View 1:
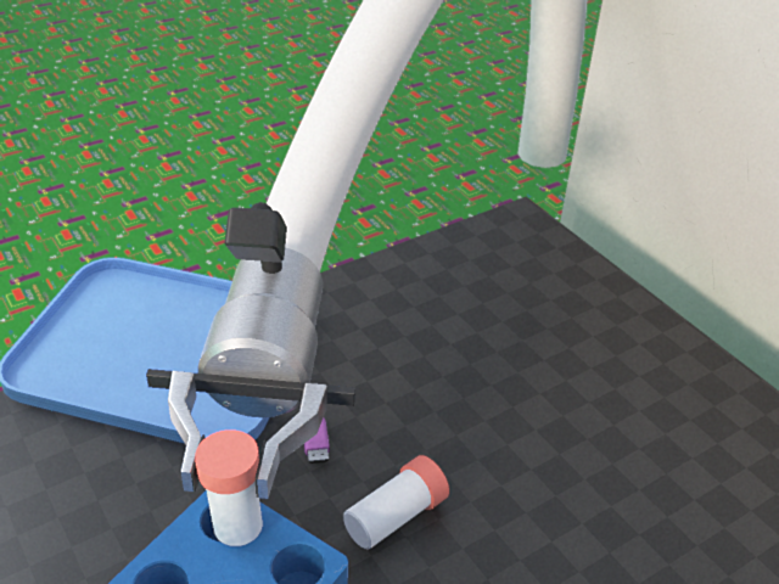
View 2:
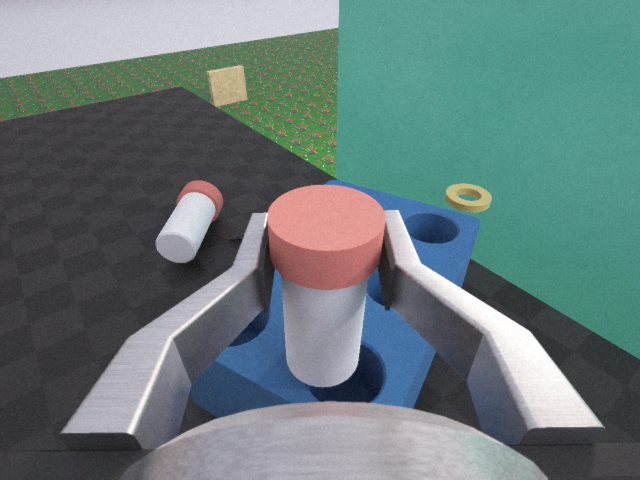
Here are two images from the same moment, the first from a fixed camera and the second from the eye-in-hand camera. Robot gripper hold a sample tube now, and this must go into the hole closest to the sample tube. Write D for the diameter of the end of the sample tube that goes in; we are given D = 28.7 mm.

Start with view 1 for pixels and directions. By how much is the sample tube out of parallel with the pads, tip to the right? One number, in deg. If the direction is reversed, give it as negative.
2
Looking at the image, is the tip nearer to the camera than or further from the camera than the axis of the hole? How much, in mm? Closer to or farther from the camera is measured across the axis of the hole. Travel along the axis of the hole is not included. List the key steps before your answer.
View 1: tip at [238, 526], hole at [226, 519]
View 2: tip at [322, 356], hole at [344, 370]
Let g be the gap along the axis, d the offset away from view 1's camera, and s the offset to the right in view 1
s ≈ 6.4 mm
In view 1 it looks -5.5 mm out along the axis: 0.59 g + 0.81 d - 0.01 s = -5.5
In view 2 it looks 4.8 mm out along the axis: 0.56 g - 0.76 d - 0.33 s = 4.8
Solving: g = 1.6 mm, d = -7.9 mm
=> Nearer, 7.9 mm
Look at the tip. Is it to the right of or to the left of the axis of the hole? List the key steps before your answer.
Tip at [238, 526], hole at [226, 519]
Gap along the axis ≈ 1.6 mm
Pushed straight in, it lands at [238, 528]
Its miss has a component of 10.7 px to the right
Scale that way ≈ 1.69 px/mm
Offset = 10.7 / 1.69 = 6.3 mm
=> Right
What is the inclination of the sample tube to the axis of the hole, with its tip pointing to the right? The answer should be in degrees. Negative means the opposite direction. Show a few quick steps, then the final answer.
Tip at [238, 526]
50 mm back along its center line: [229, 474]
If it were straight, that would be at [231, 474]
The difference has a component of 2.0 px to the left
At about 1.8 px/mm, that's 2.0 / 1.8 = 1.1 mm
Its upper end leans asin(1.1 / 50) = 1° that way, so its tip points to the right
=> 1
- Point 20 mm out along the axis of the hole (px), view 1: [223, 499]
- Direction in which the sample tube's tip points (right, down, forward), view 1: [-0.01, 0.76, 0.65]
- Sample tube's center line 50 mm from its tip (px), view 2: [325, 260]
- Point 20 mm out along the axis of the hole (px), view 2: [345, 337]
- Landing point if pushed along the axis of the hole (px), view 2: [322, 358]
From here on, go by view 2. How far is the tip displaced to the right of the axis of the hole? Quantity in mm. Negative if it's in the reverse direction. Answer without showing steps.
-8.7
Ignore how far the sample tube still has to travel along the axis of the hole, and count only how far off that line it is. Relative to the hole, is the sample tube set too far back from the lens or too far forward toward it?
Too far back from the lens, 5.2 mm.
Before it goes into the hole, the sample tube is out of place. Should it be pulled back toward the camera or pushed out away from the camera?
Pulled back
